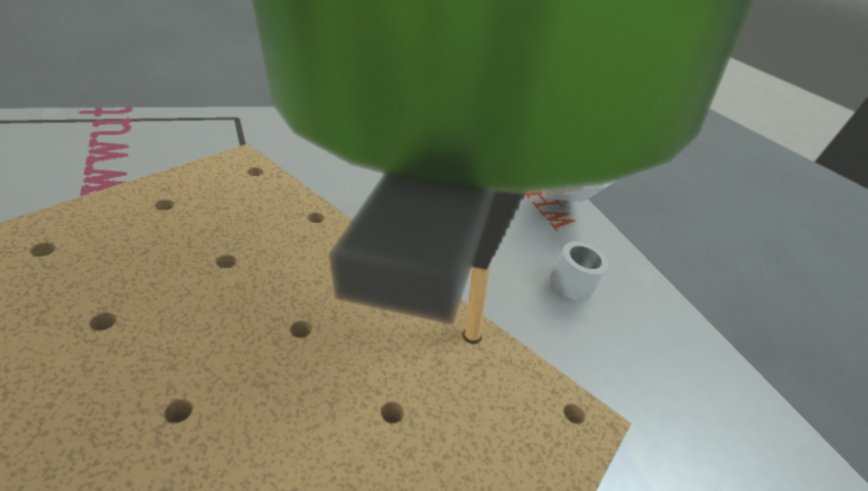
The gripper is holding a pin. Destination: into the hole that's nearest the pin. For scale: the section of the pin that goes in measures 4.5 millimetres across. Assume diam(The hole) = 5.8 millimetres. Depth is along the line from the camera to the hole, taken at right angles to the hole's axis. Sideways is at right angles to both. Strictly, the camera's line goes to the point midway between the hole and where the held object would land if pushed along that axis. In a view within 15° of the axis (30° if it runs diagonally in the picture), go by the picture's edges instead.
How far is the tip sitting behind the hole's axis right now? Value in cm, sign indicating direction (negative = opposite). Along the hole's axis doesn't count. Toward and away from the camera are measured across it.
0.02
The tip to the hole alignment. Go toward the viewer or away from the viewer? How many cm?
toward, 0.02 cm
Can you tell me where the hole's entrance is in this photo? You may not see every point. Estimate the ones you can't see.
[472, 335]
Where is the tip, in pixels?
[472, 334]
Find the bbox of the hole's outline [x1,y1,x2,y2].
[462, 327, 481, 343]
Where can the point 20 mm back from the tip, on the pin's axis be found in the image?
[478, 285]
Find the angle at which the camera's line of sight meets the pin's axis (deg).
40°
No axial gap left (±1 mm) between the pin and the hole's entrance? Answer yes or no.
yes
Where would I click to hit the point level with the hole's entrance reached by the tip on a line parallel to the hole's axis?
[472, 335]
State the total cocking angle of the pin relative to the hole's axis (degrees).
10°
